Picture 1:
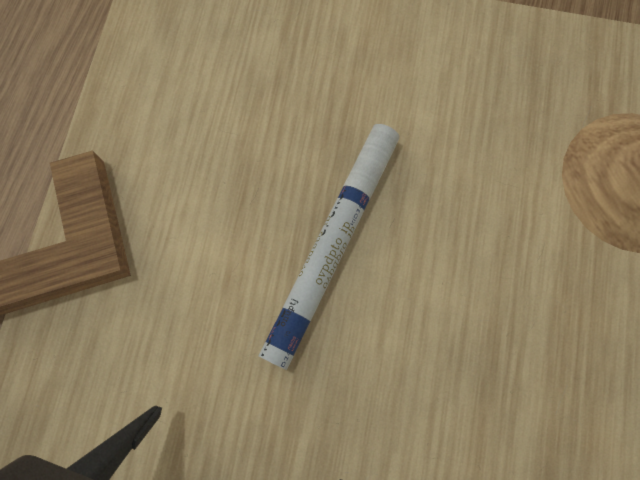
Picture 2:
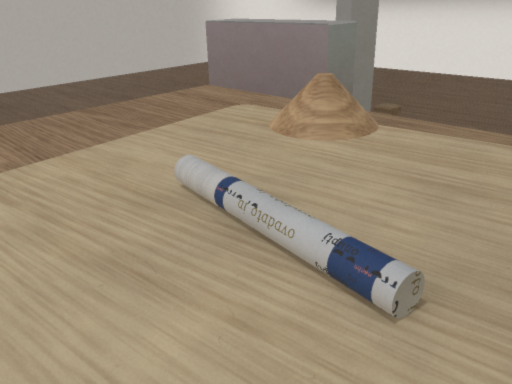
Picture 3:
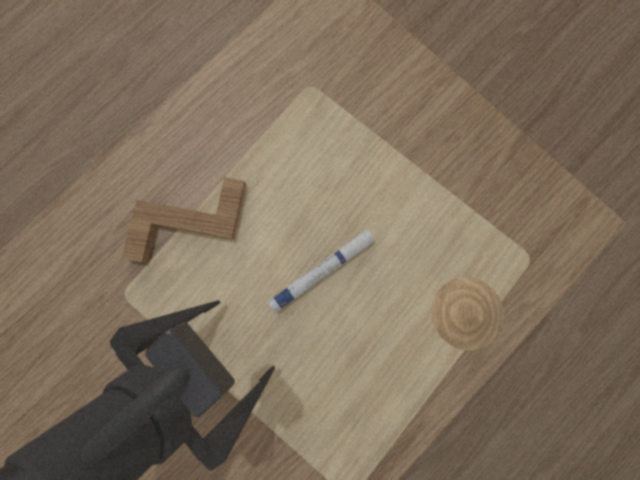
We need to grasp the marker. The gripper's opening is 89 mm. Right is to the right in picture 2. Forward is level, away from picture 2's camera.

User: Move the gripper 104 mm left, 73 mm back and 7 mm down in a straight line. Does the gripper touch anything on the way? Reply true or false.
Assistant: true
